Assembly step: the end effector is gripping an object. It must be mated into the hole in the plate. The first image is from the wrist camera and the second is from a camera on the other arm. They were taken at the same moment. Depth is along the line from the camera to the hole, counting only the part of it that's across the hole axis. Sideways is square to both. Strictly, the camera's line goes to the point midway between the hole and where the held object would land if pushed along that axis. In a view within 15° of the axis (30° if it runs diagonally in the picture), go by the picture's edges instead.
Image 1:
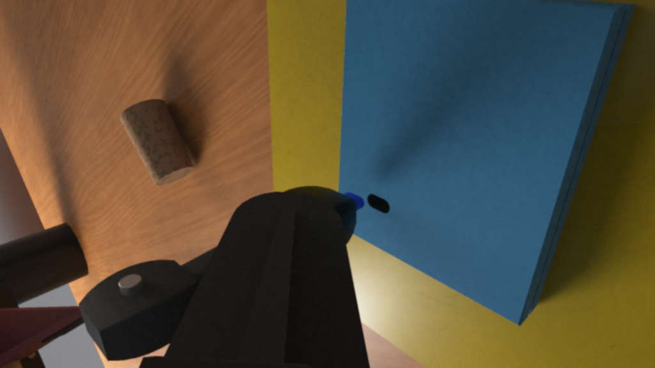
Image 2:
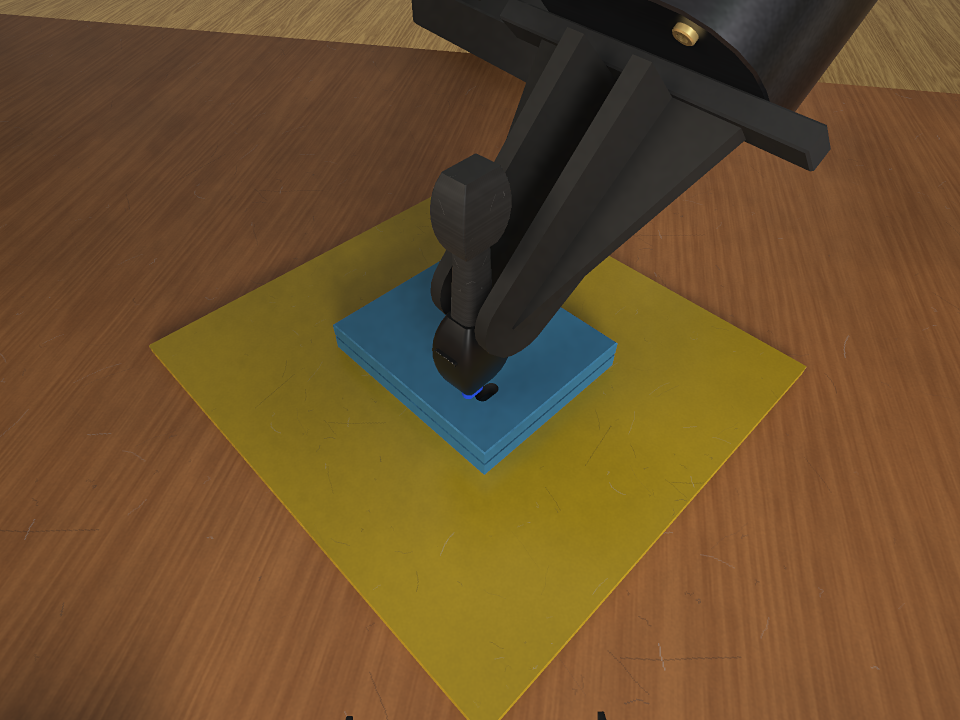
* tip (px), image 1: (355, 199)
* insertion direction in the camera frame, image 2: [0.00, 0.67, 0.74]
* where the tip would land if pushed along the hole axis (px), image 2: (472, 400)
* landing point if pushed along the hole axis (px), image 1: (364, 194)
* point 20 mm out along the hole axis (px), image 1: (328, 230)
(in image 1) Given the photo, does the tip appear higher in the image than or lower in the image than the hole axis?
higher
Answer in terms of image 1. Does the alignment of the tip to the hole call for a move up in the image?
no
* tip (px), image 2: (472, 391)
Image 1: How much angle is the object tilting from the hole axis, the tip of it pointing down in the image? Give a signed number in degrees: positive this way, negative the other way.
0
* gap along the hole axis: 4 mm
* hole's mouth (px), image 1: (378, 203)
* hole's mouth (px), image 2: (486, 392)
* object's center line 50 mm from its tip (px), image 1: (195, 280)
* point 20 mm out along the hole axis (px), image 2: (487, 345)
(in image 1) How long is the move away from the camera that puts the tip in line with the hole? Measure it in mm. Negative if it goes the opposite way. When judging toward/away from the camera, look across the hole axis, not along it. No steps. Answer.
-3
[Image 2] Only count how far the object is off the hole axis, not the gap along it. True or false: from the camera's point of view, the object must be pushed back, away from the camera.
True
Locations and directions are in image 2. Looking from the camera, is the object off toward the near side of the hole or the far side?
Near side
